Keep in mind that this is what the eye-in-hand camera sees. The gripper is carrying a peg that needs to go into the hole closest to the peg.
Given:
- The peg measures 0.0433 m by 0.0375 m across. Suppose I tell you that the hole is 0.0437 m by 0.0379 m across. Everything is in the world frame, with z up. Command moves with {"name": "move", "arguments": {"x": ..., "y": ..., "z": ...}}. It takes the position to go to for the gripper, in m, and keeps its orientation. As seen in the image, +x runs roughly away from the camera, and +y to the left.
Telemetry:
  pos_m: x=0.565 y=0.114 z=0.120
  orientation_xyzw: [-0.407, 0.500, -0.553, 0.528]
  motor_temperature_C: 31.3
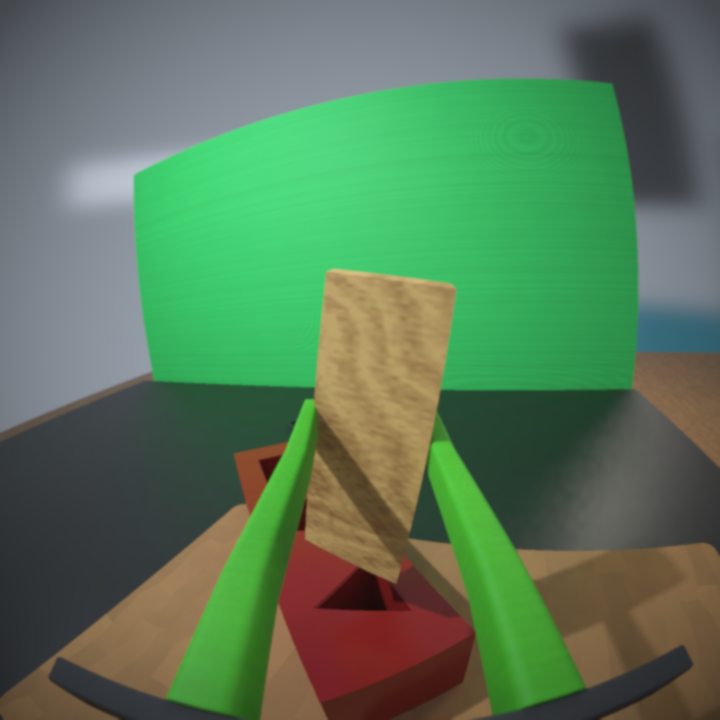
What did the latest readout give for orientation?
[-0.407, 0.500, -0.553, 0.528]
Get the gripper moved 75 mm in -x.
{"name": "move", "arguments": {"x": 0.490, "y": 0.114, "z": 0.120}}
